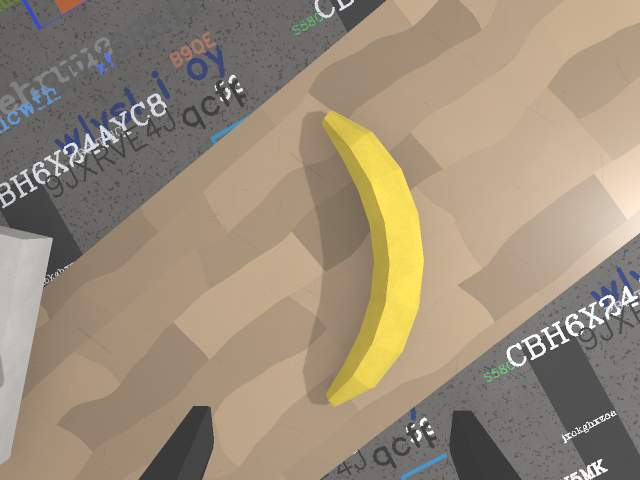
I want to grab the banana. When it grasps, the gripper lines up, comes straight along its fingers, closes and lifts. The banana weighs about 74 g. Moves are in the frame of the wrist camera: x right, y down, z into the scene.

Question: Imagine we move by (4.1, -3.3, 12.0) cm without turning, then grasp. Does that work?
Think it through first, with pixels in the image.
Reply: Open fingertips: (334, 277) and (453, 278)
Their height above the table: 0.7 cm
Way in: clear.
The fingers overlap it by 2.0 cm from their tips.
Width at the pads: 2.9 cm
Once gripped, the pads press on it about 5° from head-on.
Weight: about 74 g
Center of mass: (381, 261)
The pads can hold that.
Answer: Yes.
